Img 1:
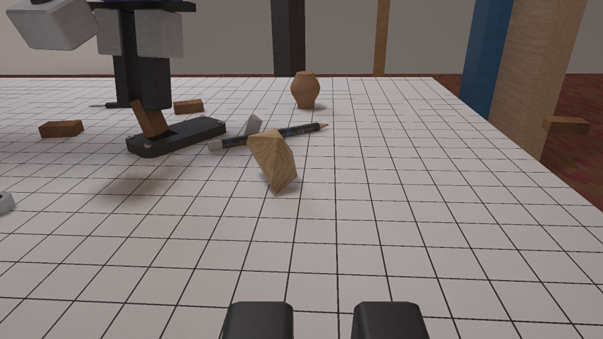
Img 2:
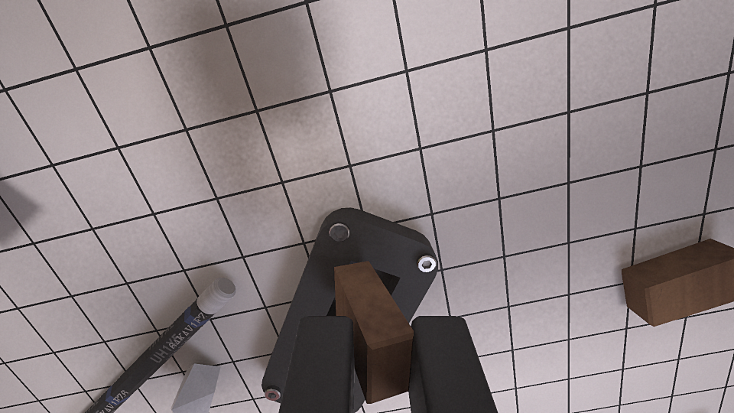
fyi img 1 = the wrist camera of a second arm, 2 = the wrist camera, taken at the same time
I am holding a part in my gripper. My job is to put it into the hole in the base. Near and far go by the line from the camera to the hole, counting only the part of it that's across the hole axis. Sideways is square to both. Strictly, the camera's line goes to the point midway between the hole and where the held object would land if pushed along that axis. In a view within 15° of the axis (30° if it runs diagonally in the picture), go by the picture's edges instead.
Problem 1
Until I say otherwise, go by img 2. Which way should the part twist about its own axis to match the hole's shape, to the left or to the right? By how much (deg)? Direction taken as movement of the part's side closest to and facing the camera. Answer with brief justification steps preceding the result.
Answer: Across its tip, its midline runs from (337, 289) to (365, 284)
Matched to the hole, that would run from (338, 285) to (364, 288)
So it's rolled about 22° to the left
So: right, 22 deg
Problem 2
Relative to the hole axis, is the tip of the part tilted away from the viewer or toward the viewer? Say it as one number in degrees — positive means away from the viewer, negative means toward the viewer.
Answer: -1
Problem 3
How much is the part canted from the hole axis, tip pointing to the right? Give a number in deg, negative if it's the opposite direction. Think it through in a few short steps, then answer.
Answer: Tip at (351, 286)
30 mm back along its center line: (389, 367)
If it were straight, that would be at (347, 371)
The difference has a component of 42.3 px to the right
At about 4.57 px/mm, that's 42.3 / 4.57 = 9.3 mm
Its tail end leans asin(9.3 / 30) = 18° that way, so its tip points to the left
So: -18
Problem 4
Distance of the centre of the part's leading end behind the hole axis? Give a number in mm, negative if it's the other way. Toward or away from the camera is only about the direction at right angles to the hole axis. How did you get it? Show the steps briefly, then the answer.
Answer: Img 2: tip at (351, 286), hole at (361, 298)
Img 1: tip at (158, 134), hole at (161, 135)
Let g be the gap along the axis, d the offset away from img 2's camera, and s the offset to the right in img 2
s ≈ -3.5 mm
In img 2 it looks -3.5 mm out along the axis: 0.61 g + 0.79 d + 0.02 s = -3.5
In img 1 it looks 1.1 mm out along the axis: 0.95 g + 0.23 d + 0.21 s = 1.1
Solving: g = 3.7 mm, d = -7.2 mm
So: -7.2
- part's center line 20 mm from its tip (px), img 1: (147, 111)
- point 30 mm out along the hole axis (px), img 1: (154, 100)
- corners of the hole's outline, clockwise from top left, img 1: (142, 136), (168, 129), (179, 133), (153, 141)
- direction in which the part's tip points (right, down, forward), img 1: [0.30, 0.90, 0.31]
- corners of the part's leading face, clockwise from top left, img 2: (336, 267), (365, 262), (365, 304), (337, 310)
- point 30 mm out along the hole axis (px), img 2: (362, 380)
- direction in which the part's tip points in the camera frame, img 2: [-0.32, -0.35, 0.88]
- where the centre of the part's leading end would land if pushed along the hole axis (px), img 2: (351, 279)
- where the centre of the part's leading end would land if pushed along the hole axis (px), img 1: (159, 138)
